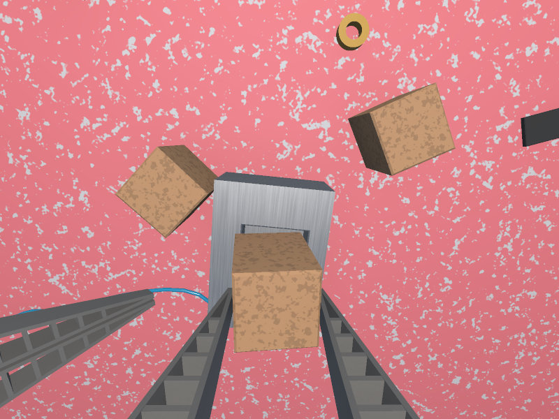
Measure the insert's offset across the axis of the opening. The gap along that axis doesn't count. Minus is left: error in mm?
-2.8 mm
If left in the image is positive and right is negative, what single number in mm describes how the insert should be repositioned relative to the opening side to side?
-2.8 mm
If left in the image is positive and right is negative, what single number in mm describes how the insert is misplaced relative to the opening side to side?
+2.8 mm
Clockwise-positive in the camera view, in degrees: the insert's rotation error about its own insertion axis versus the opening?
-5.2°
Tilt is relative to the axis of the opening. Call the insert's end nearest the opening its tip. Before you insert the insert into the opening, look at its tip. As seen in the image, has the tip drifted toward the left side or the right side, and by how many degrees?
The left side, 5.8 degrees
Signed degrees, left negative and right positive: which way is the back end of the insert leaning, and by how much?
+5.8°
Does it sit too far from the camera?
No.
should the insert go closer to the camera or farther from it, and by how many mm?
farther from the camera, 3.1 mm
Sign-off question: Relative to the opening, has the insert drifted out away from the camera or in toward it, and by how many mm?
In toward the camera, 3.1 mm
